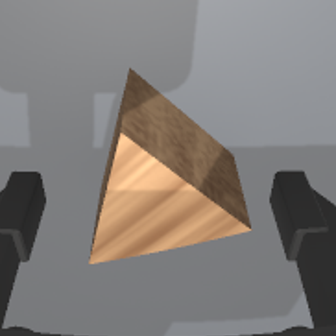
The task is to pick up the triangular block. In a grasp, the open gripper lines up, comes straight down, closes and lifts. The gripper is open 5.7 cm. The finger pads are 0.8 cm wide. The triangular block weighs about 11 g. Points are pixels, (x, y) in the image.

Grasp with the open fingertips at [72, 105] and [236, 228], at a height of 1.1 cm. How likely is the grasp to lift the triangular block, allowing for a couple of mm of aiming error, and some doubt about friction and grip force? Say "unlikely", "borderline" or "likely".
borderline
